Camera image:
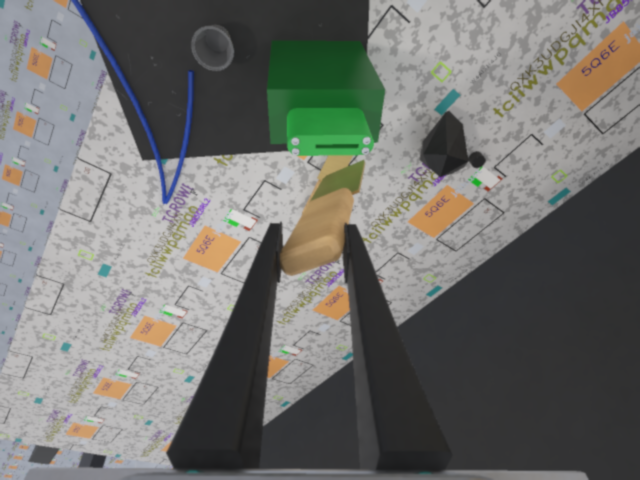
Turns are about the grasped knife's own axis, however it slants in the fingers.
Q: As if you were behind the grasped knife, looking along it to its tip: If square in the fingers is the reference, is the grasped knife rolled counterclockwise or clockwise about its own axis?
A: counterclockwise
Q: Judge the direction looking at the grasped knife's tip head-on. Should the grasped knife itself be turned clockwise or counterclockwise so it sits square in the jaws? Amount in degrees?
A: counterclockwise, 26°
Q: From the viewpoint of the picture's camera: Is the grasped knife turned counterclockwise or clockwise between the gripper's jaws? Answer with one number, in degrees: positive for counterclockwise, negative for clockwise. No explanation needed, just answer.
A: +26
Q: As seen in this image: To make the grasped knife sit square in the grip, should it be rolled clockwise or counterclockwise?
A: clockwise
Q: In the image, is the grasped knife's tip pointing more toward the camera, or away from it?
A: away
